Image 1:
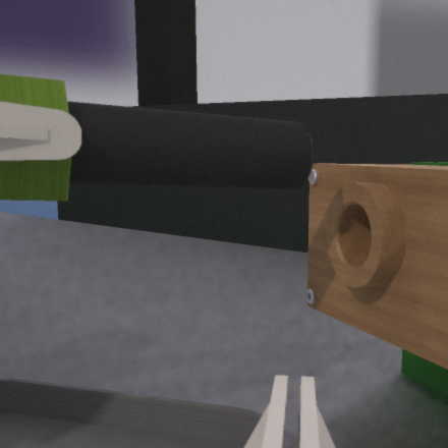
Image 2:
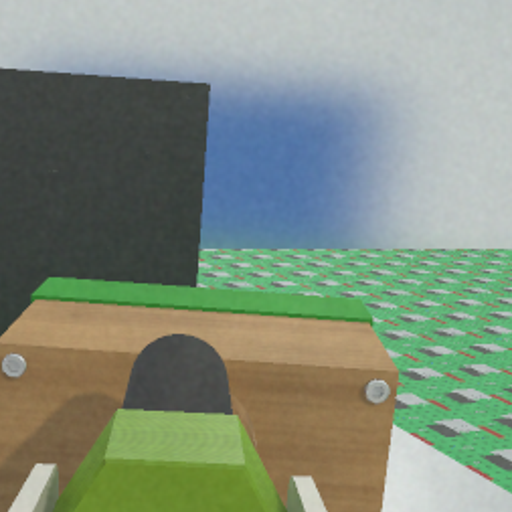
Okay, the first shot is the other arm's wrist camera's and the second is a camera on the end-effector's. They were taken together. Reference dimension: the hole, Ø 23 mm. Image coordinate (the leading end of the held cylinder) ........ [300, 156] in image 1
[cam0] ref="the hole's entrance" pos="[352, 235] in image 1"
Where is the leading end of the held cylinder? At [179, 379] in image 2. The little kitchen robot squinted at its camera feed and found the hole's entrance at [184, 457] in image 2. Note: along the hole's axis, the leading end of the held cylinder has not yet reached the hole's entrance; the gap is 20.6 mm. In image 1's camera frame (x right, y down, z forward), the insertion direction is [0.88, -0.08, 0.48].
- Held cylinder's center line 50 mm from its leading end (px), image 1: [154, 148]
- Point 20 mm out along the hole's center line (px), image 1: [303, 238]
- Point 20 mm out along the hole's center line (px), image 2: [180, 488]
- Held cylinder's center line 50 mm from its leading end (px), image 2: [175, 450]
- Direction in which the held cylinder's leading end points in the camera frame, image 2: [-0.02, -0.23, 0.97]
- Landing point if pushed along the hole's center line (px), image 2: [183, 355]
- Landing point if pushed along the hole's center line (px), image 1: [351, 157]
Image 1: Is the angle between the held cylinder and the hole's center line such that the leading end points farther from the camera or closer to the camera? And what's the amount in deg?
Farther, 2 deg
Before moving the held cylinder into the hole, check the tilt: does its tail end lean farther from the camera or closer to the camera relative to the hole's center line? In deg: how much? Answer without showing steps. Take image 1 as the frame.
Closer, 2 deg
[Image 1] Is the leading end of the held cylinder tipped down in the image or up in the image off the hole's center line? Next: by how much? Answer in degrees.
Down, 2 deg
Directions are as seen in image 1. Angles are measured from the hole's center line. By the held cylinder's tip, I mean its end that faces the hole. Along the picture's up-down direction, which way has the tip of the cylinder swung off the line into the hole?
Downward
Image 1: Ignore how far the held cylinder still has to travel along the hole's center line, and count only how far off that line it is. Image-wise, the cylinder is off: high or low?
High
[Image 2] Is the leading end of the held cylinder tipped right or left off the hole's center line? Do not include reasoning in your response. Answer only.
Left
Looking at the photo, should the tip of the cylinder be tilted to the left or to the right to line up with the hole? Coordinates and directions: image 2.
To the right.
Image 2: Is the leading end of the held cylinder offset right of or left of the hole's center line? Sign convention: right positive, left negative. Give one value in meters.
-0.004
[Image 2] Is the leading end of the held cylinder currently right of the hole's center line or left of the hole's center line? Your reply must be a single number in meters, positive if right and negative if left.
-0.004
